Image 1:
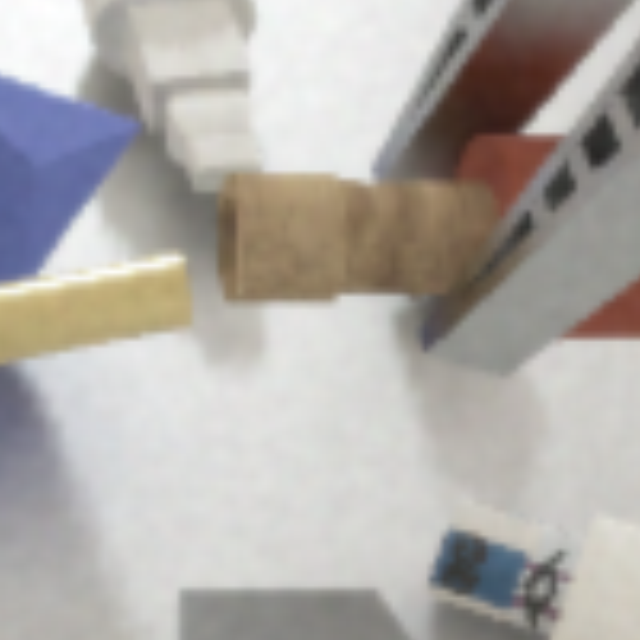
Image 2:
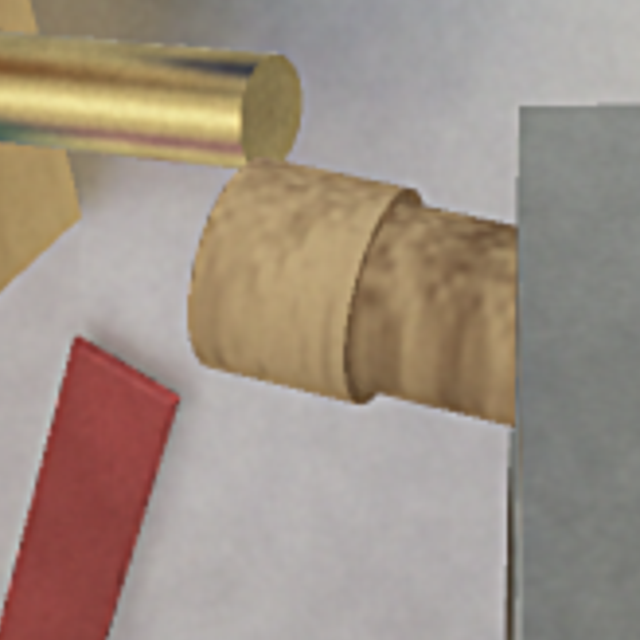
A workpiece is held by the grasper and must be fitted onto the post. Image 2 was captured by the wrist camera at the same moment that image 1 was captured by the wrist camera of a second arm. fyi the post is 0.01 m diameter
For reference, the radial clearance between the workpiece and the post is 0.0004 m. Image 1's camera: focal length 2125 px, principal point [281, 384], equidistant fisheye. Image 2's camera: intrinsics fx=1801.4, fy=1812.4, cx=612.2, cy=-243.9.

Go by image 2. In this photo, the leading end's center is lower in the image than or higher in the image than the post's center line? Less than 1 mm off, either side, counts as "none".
Lower
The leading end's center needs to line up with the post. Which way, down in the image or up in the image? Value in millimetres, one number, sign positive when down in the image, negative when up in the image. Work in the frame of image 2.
-12.0
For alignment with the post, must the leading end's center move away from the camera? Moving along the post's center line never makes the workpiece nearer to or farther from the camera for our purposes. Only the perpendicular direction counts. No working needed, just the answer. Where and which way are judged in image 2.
Yes
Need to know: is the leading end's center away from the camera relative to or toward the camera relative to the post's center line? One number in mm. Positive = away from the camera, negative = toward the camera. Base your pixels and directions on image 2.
-8.2
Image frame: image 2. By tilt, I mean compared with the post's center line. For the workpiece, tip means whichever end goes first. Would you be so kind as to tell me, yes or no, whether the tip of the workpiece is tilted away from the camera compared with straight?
No
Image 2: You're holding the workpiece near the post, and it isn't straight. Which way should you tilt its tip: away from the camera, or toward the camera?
away
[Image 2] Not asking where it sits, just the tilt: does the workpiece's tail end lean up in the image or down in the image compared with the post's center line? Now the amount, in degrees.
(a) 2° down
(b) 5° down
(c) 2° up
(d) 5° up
b
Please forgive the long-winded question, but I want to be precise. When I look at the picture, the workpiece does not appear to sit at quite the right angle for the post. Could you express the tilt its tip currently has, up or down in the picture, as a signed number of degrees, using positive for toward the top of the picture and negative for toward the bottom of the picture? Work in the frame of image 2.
+5°
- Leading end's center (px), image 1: [228, 238]
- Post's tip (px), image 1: [180, 290]
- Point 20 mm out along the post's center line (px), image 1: [326, 263]
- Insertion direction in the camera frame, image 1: [-0.94, 0.19, -0.27]
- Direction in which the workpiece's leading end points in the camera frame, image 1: [-0.97, 0.02, -0.23]
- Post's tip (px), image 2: [271, 113]
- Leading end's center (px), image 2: [236, 260]
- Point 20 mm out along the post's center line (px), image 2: [481, 134]
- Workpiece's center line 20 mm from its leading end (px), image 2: [472, 314]
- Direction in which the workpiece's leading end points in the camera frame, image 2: [-0.96, -0.14, 0.25]
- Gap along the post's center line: 3.9 mm
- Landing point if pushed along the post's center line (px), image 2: [194, 254]
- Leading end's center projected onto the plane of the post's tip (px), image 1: [198, 243]
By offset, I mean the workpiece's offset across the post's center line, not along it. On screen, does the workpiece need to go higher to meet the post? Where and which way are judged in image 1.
No
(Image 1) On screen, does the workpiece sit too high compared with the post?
Yes
